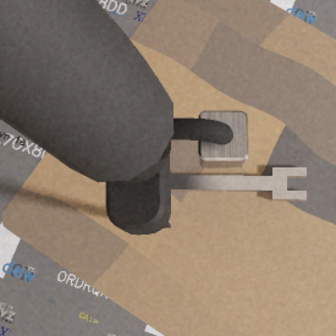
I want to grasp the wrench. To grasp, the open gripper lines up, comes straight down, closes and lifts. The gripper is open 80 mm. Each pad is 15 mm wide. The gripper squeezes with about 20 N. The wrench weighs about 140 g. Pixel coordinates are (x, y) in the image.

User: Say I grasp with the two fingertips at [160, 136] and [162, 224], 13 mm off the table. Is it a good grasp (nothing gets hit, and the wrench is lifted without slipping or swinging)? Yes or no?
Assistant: No
